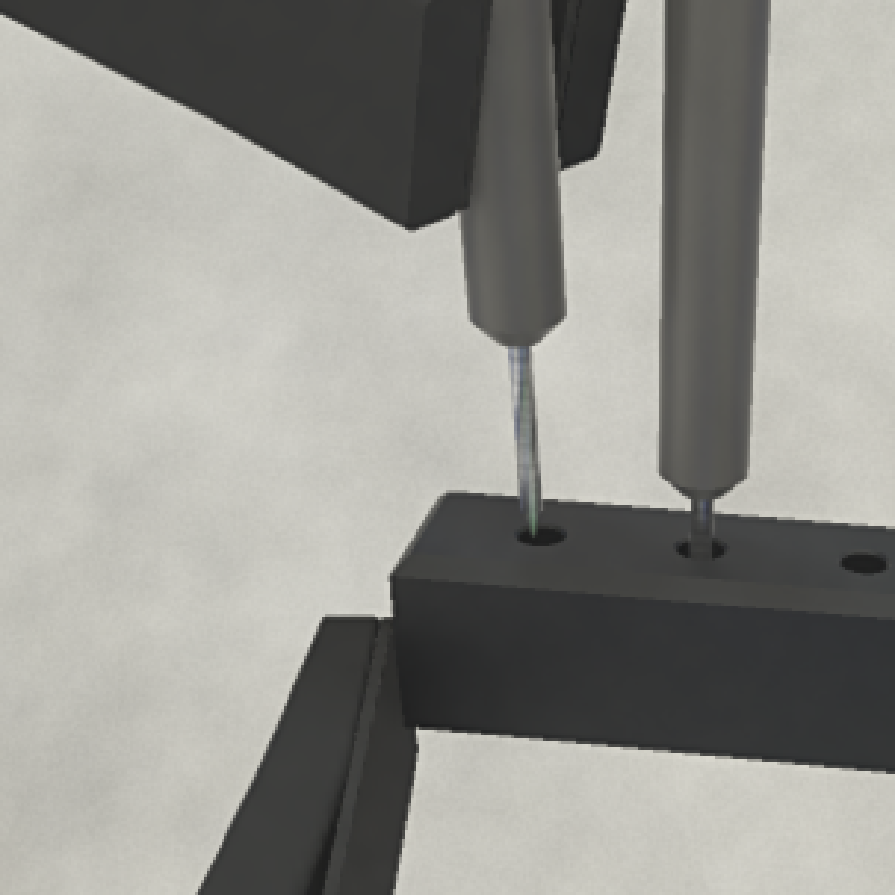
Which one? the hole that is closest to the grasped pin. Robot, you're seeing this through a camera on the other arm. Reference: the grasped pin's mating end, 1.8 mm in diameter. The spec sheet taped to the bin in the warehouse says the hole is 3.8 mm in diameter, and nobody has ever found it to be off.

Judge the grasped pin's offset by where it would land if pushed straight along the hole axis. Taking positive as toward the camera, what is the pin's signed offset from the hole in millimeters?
+2.9 mm
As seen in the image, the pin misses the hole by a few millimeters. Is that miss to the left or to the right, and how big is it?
To the left, 0.6 mm
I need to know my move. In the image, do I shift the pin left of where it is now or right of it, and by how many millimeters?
Right of it, 0.6 mm
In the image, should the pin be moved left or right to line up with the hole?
Right
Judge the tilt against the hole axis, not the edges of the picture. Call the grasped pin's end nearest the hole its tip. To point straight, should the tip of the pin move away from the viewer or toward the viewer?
toward
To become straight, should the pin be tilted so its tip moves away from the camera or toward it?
It should be tilted so its tip moves toward the camera.
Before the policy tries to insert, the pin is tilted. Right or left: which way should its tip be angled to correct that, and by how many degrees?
Left, 2 degrees
